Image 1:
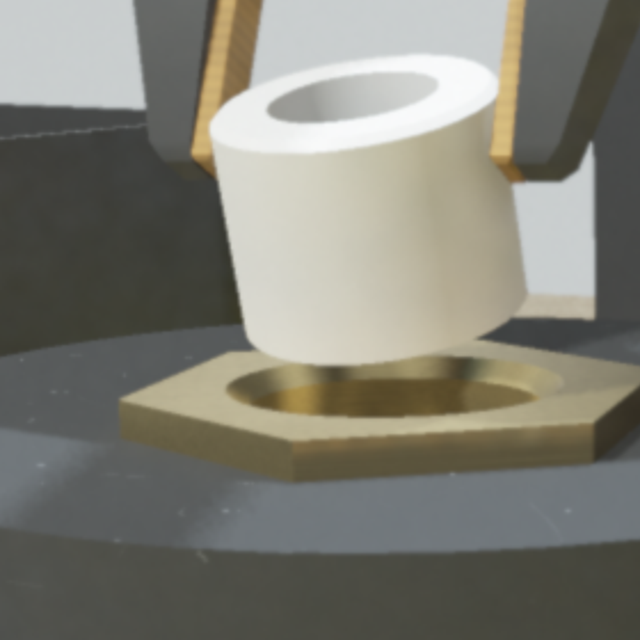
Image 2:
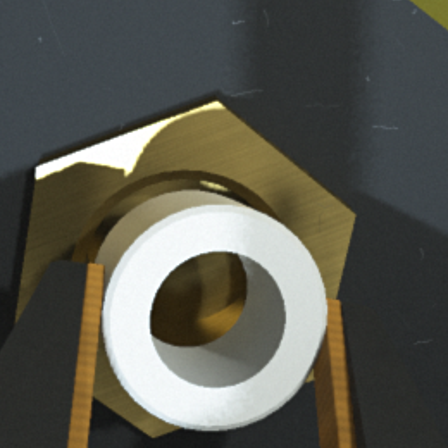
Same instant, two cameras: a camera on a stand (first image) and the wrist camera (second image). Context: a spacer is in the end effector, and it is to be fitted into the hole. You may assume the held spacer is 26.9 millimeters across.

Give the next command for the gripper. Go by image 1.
Tilt the spacer's back end 7° right and 12° away from the camera, pivoting on its leading end. Move the spacer 2 mm away from the camera. Then push it straight in.
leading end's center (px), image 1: (386, 307)
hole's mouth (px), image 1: (393, 384)
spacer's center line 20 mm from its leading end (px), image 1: (354, 106)
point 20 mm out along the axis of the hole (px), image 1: (388, 176)
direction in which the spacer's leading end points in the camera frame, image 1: [0.16, 0.94, 0.31]
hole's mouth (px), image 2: (183, 277)
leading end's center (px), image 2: (189, 288)
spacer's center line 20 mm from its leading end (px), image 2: (216, 318)
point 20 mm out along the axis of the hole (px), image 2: (194, 339)
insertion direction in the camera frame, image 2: [-0.09, -0.29, 0.95]
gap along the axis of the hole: 8 mm
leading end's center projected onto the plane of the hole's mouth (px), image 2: (185, 267)
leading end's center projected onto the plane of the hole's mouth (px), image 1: (388, 387)
